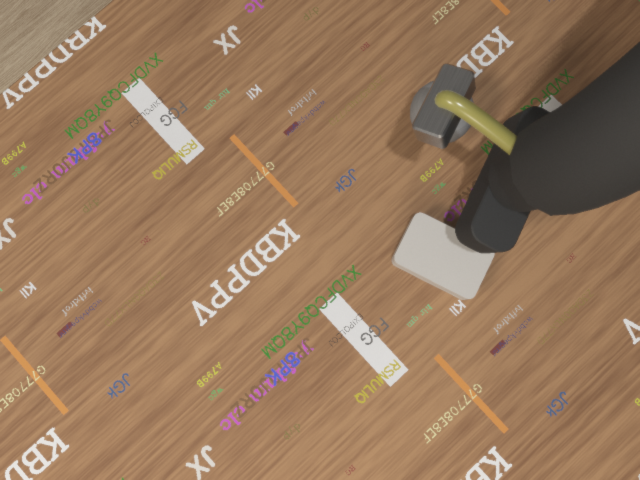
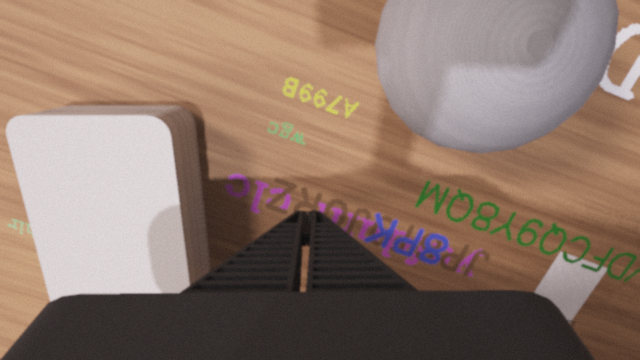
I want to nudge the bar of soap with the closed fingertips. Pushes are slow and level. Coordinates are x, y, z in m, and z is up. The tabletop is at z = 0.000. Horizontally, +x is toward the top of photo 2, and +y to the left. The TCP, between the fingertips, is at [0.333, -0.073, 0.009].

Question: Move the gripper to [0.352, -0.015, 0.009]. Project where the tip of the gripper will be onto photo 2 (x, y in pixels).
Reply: [158, 170]

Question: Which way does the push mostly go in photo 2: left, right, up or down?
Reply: left

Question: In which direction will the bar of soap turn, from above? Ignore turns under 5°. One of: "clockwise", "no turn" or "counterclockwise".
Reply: counterclockwise

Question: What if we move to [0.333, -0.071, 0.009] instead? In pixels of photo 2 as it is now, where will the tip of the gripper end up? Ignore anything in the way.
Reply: [303, 216]

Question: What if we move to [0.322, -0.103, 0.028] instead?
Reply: [389, 268]
